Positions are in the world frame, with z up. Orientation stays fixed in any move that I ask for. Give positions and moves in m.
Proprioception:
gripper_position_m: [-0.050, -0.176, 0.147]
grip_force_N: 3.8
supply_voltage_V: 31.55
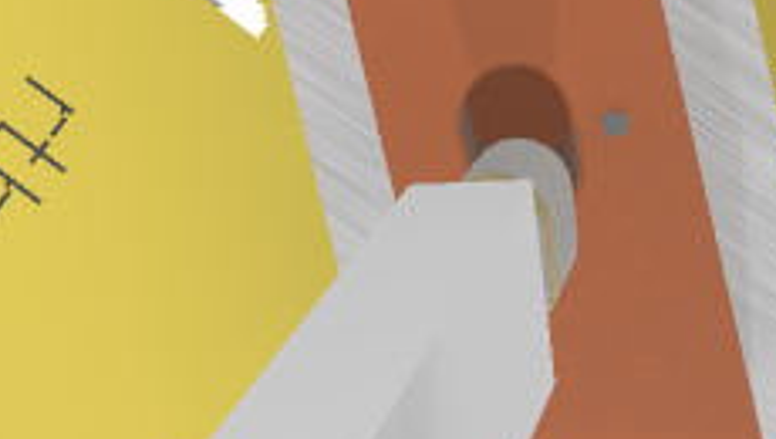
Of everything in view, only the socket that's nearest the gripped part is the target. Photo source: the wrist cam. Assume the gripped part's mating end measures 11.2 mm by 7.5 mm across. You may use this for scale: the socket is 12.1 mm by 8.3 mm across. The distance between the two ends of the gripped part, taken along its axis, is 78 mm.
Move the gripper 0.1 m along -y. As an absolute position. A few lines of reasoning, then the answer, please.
Now at [-0.050, -0.176, 0.147]
Move by [0.000, -0.100, 0.000]
x: -0.050 + 0.000 = -0.050
y: -0.176 - 0.100 = -0.276
z: 0.147 + 0.000 = 0.147
So: [-0.050, -0.276, 0.147]
